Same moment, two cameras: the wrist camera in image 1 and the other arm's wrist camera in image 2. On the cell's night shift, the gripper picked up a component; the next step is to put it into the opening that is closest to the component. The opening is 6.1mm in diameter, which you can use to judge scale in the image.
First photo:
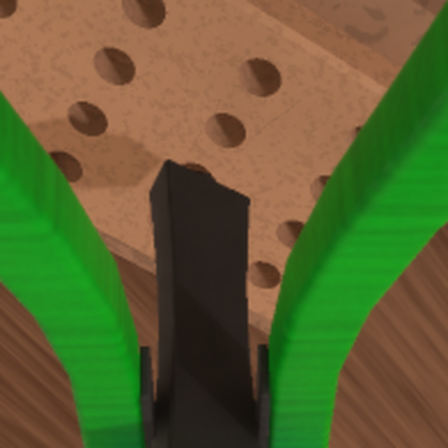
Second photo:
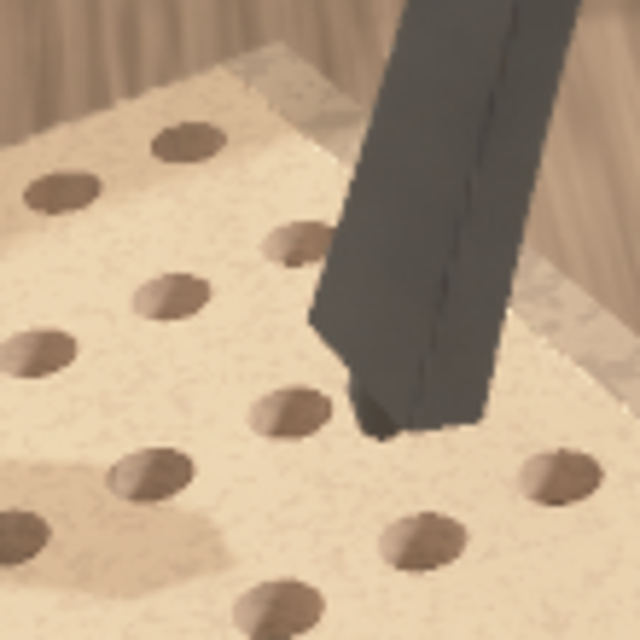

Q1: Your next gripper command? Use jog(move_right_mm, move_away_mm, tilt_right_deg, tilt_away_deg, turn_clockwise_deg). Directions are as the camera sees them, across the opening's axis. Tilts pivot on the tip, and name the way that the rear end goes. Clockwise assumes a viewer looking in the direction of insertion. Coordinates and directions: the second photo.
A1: jog(1.9, -0.5, -19, -2, 0)
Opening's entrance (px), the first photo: (225, 130)
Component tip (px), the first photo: (199, 179)
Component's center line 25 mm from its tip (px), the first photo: (202, 279)
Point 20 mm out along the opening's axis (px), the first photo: (195, 230)
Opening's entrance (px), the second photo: (422, 542)
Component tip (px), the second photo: (377, 429)
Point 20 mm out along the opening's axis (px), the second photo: (389, 300)
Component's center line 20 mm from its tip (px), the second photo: (447, 168)
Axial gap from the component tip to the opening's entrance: 9.6 mm
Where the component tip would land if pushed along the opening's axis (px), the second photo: (393, 541)
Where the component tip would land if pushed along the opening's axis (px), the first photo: (213, 132)
